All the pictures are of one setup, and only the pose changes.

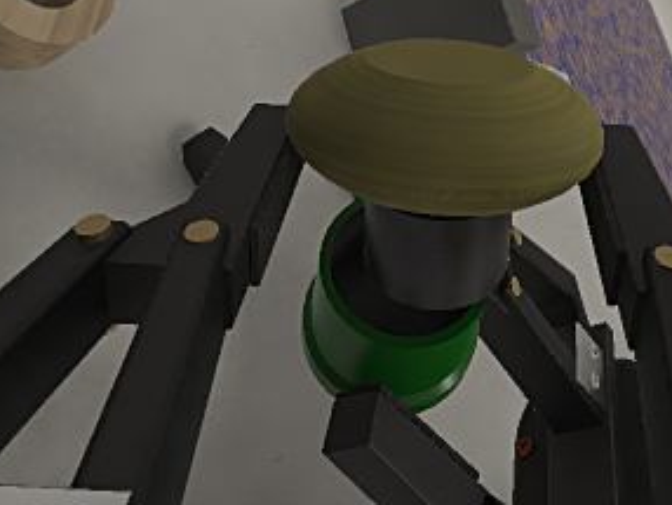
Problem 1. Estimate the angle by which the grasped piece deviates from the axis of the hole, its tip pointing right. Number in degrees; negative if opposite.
11

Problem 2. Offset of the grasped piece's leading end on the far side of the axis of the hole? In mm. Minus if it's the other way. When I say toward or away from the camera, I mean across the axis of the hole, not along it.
-1.3
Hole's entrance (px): (407, 260)

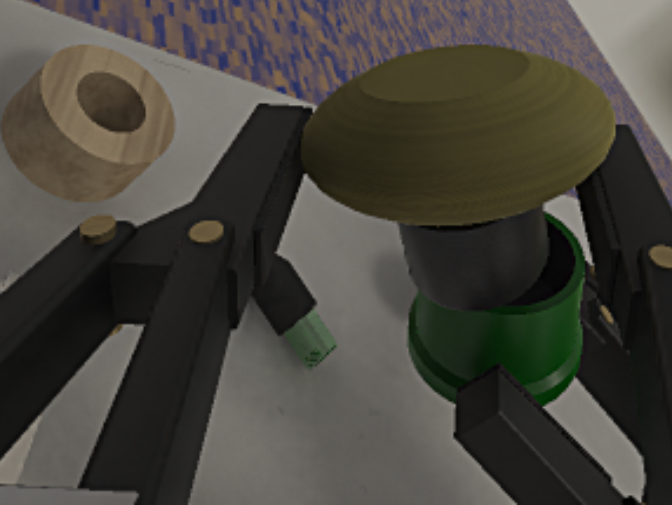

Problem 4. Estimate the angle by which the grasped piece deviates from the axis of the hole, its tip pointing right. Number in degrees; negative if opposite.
12

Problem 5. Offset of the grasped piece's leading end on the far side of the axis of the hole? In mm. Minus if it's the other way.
-8.7
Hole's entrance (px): (502, 250)
